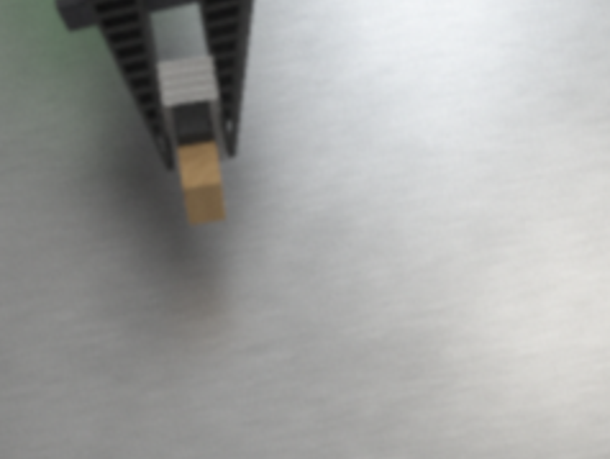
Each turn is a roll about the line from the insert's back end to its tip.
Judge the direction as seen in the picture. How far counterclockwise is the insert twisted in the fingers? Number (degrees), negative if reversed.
-6
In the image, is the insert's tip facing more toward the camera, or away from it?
Toward
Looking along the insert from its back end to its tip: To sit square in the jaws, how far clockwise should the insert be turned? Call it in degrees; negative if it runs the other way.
6
